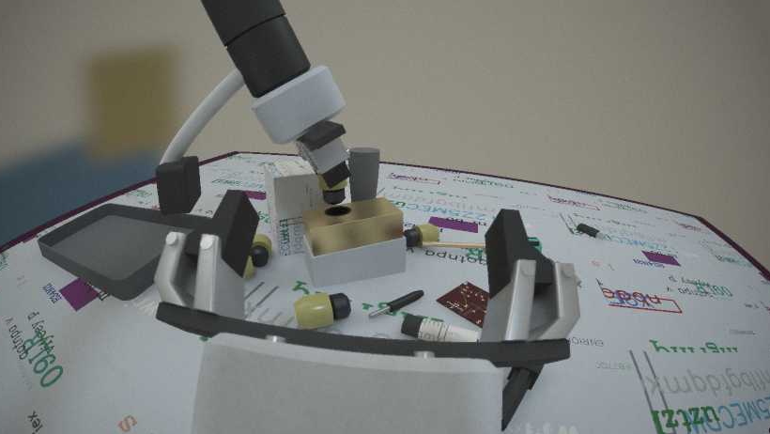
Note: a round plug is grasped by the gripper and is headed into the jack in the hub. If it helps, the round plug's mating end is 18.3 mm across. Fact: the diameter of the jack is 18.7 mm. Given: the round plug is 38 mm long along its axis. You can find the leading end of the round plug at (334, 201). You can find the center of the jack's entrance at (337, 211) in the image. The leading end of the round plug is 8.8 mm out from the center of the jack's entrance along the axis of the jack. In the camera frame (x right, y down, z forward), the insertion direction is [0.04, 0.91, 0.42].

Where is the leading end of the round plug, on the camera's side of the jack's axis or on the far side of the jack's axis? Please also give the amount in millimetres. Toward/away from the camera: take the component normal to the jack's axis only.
Hard to tell from this view: somewhere between 5 mm to the camera's side and 5 mm to the far side. I'd look again from closer, or from another side.
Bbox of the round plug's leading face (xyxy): [327, 199, 342, 204]
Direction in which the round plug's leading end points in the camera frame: [0.04, 0.91, 0.42]
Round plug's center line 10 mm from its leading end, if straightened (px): (333, 190)
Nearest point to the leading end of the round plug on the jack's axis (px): (337, 201)
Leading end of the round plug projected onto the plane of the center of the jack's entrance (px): (335, 211)
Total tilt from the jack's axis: 0 deg
